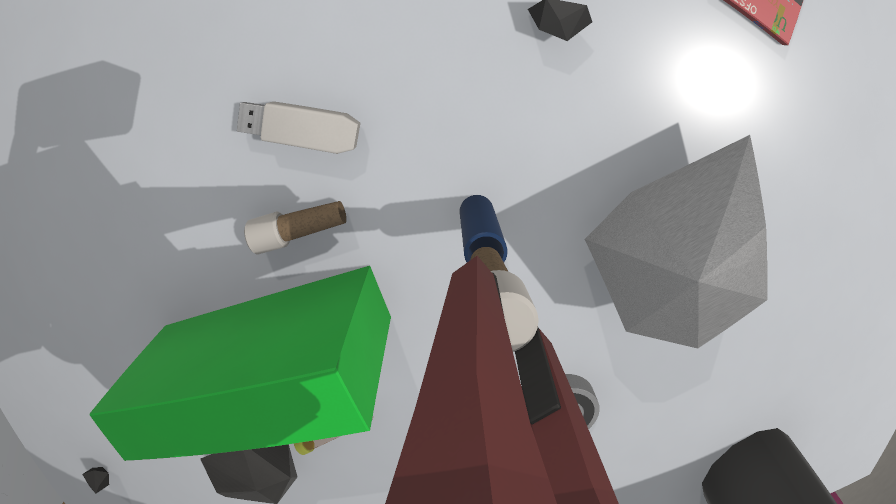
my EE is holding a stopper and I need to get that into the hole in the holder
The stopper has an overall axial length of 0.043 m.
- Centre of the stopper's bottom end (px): (485, 261)
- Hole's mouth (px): (485, 253)
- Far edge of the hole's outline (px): (489, 269)
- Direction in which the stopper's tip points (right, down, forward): [-0.03, -0.31, 0.95]
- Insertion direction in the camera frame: [-0.01, -0.38, 0.92]
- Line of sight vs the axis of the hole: 23 degrees
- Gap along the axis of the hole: 9.4 mm
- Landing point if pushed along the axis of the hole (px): (483, 249)
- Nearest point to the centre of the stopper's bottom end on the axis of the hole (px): (488, 265)
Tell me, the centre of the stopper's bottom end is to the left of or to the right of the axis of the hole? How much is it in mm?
0.7 mm left
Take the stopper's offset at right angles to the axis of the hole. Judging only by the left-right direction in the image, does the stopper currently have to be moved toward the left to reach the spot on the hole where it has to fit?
No
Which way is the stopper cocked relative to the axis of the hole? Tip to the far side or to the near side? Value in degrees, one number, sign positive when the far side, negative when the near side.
+4
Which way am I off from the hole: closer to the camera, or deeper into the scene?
Closer to the camera.
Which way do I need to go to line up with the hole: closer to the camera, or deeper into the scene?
Deeper into the scene.
